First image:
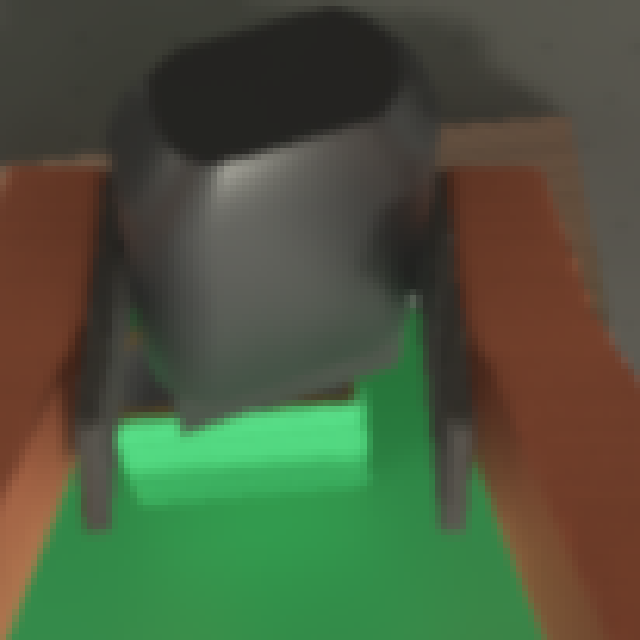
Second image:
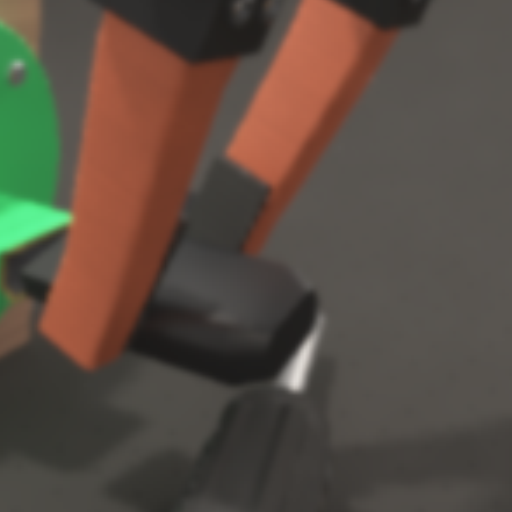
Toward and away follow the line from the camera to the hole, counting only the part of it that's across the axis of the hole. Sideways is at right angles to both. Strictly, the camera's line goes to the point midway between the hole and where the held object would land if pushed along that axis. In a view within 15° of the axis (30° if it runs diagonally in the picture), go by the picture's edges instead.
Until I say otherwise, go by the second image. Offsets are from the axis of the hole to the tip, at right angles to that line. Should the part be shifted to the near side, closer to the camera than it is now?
No
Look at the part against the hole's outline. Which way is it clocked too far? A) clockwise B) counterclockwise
B
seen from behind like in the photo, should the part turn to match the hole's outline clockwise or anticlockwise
clockwise
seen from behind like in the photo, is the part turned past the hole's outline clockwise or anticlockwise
anticlockwise
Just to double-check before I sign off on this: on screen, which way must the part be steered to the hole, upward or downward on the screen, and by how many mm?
Downward, 1.6 mm
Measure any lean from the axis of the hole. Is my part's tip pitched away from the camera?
Yes.
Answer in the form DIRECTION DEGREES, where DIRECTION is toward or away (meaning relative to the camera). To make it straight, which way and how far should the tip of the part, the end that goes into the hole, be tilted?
toward 4
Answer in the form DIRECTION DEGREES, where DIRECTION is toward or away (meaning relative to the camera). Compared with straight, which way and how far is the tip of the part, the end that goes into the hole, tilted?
away 4
